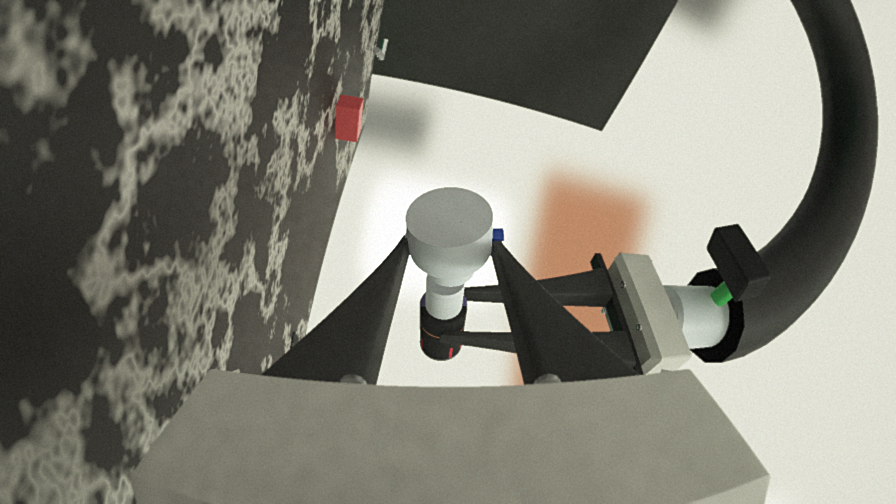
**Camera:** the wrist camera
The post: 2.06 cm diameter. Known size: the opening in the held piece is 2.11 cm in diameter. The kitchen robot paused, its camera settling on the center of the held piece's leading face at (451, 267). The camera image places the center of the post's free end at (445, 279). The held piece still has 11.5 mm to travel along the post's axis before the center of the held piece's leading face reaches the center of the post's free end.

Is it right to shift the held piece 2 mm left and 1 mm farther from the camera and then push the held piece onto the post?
No. Swing the held piece's back end 5° right, pivoting on its leading end. Then make that move, and guide it straight on.
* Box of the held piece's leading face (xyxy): [426, 248, 476, 287]
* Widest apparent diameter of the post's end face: 40 px
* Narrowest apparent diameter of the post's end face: 31 px
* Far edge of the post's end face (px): (446, 264)
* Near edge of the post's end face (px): (444, 295)
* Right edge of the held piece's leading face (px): (476, 267)
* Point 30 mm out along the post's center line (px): (448, 239)
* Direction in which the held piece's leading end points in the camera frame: [0.02, 0.67, 0.74]
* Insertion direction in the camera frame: [-0.06, 0.69, 0.72]
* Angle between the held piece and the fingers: 62°
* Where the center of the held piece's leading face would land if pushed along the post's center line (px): (449, 281)
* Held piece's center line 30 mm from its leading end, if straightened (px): (455, 222)
